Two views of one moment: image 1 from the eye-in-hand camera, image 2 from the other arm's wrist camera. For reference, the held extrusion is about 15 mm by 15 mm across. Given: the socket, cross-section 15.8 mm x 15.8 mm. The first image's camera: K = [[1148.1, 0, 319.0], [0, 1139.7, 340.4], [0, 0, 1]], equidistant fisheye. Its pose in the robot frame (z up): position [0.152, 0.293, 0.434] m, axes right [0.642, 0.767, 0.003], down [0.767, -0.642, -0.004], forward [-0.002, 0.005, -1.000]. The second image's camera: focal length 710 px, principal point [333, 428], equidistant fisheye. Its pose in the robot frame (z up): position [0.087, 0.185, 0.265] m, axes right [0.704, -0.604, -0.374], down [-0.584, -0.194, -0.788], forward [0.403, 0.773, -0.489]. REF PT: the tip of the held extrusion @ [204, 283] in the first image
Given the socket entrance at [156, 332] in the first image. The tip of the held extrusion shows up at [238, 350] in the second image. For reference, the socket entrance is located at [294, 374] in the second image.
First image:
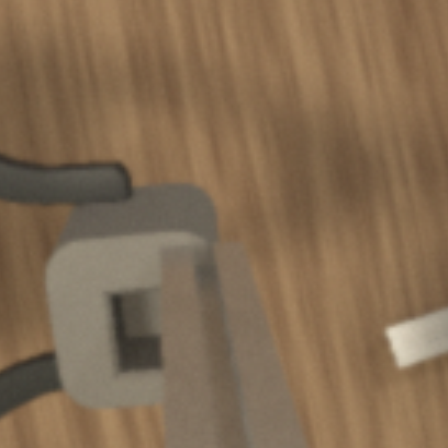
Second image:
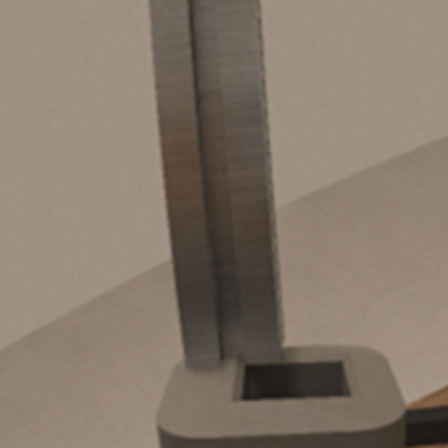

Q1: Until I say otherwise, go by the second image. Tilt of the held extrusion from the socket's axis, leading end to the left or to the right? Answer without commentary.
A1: right
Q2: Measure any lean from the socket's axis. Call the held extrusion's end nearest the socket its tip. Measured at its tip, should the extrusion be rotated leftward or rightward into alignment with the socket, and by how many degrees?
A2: Leftward, 2°
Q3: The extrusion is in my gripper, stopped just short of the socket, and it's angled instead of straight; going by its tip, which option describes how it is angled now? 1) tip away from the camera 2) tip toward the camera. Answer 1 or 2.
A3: 2
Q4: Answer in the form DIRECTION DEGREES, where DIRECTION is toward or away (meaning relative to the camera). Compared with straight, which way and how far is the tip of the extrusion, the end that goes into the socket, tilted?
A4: toward 3
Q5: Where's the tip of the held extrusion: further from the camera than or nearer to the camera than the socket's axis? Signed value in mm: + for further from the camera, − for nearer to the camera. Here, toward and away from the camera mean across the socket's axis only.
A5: 10.2
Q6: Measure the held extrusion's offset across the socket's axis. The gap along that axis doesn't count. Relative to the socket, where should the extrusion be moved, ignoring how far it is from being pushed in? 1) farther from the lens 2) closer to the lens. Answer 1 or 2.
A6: 2
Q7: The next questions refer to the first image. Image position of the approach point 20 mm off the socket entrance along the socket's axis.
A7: [151, 373]
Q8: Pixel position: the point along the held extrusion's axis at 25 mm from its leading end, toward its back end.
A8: [210, 324]
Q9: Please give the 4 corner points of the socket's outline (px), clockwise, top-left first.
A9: [109, 296], [194, 288], [202, 367], [120, 375]
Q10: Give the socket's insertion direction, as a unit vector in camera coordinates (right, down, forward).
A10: [-0.09, -0.36, 0.93]
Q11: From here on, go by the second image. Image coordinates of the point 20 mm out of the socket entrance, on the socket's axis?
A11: [290, 243]
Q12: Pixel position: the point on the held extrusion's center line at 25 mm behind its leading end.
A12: [223, 196]
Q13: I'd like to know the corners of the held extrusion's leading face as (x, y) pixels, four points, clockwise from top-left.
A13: [199, 340], [285, 333], [282, 361], [185, 368]
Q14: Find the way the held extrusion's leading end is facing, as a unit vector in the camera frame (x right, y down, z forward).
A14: [0.06, 0.91, 0.40]
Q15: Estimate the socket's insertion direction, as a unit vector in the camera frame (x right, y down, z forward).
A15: [0.01, 0.90, 0.44]
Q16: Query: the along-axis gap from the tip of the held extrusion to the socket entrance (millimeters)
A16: 0.8 mm
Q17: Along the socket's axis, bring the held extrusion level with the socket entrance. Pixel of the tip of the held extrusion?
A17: [238, 354]
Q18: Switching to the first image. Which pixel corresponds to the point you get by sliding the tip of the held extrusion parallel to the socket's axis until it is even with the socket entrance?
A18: [204, 282]
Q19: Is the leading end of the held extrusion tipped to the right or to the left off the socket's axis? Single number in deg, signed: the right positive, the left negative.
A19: -2
